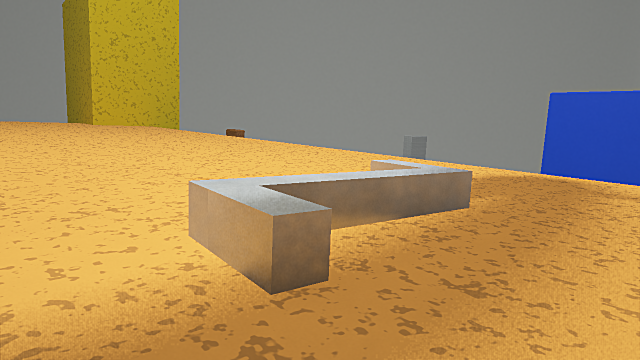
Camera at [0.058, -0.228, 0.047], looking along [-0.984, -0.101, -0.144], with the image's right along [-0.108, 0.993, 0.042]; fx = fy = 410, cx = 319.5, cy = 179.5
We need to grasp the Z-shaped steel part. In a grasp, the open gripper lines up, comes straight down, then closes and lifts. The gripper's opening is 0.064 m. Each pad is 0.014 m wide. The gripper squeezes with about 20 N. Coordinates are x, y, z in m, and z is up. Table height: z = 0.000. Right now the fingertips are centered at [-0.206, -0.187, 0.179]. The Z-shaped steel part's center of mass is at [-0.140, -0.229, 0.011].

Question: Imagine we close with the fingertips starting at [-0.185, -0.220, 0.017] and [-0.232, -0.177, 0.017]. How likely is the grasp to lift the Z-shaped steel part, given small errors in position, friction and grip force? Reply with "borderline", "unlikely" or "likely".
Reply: unlikely
